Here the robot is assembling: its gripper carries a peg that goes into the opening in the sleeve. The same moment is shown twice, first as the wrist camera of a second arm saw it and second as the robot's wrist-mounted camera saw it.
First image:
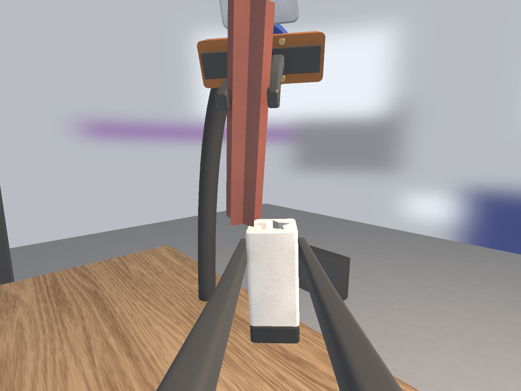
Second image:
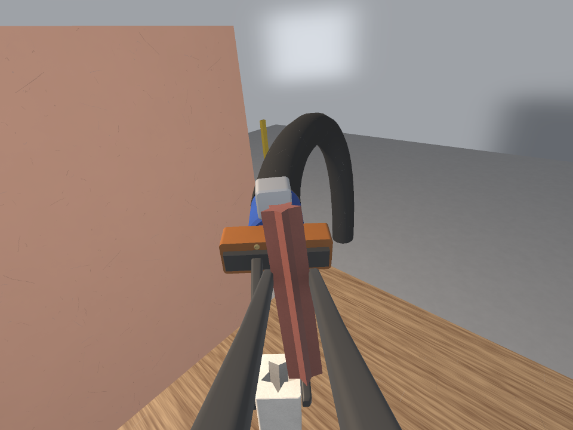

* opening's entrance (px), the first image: (272, 224)
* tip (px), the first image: (243, 218)
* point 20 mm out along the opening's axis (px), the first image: (270, 185)
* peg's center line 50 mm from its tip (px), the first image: (246, 117)
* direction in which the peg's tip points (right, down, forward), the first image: [-0.06, 0.92, 0.38]
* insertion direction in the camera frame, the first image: [0.04, 0.99, 0.16]
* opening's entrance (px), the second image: (278, 374)
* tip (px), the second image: (305, 371)
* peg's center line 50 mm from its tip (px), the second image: (293, 290)
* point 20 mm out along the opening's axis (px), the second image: (276, 351)
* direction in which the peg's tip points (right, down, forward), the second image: [0.14, 0.95, 0.27]
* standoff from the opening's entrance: 3.2 mm
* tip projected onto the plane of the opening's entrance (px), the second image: (305, 375)
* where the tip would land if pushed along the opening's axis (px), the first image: (243, 225)
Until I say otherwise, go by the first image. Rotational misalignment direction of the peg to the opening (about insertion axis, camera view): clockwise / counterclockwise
counterclockwise
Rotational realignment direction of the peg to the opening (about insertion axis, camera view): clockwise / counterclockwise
clockwise
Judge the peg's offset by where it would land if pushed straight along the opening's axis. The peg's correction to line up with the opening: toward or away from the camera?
Toward
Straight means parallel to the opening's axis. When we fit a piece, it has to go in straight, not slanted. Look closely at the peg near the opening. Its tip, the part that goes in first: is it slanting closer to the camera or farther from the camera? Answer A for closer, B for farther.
B
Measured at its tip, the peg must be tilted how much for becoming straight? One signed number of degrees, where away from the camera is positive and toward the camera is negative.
-14°
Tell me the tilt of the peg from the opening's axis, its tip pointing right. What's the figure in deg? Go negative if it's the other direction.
-5
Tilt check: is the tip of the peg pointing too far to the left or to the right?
left
